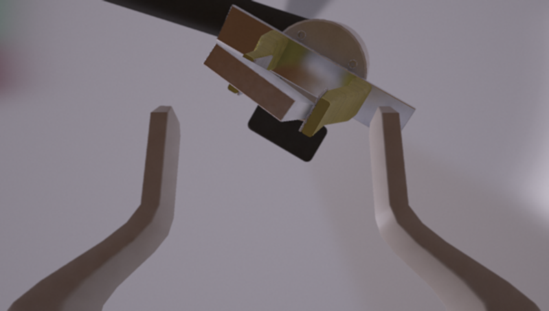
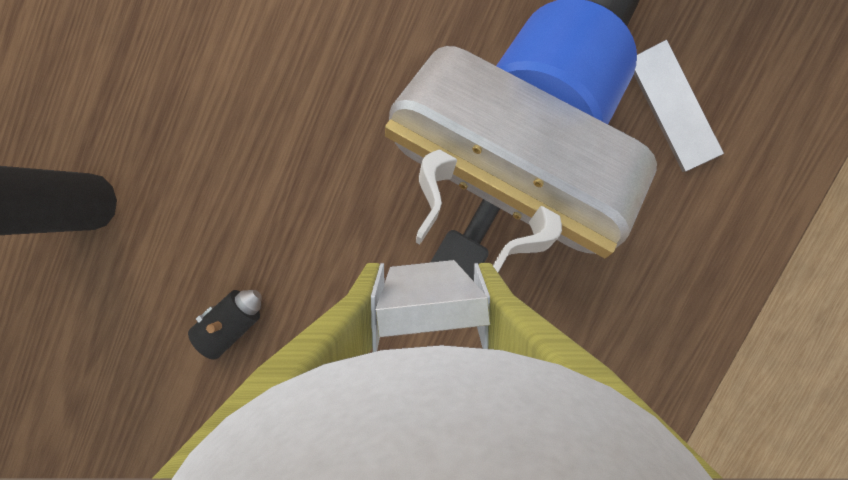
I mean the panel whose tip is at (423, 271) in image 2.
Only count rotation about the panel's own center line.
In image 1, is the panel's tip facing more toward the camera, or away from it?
toward

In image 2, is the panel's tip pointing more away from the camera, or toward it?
away

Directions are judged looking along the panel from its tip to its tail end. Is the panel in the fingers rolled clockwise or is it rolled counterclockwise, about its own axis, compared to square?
clockwise

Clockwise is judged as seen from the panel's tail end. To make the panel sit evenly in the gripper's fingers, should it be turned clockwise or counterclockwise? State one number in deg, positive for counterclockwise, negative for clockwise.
-6

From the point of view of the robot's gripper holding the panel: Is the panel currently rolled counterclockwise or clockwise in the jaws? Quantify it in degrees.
6° counterclockwise
